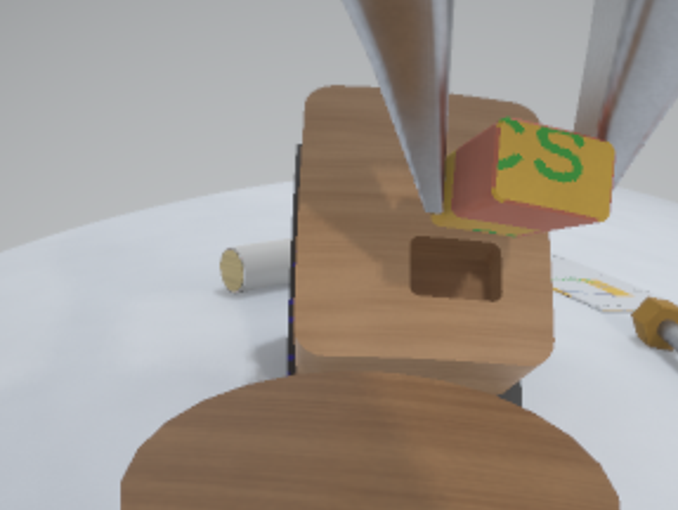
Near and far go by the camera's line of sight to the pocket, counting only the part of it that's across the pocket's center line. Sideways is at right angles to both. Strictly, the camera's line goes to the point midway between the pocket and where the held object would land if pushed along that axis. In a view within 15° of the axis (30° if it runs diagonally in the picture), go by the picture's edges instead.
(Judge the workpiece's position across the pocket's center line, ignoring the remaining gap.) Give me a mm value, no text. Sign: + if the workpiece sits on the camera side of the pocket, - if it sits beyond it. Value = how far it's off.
-5.9
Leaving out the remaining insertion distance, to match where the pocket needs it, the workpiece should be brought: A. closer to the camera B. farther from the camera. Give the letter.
A
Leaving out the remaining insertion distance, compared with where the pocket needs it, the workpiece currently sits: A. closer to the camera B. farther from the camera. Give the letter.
B
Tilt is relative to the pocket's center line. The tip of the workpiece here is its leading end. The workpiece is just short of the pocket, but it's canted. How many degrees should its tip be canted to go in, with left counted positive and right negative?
-13°
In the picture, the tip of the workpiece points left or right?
left
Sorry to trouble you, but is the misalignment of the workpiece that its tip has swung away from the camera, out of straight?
Yes
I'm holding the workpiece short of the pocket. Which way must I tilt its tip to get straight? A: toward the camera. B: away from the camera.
A
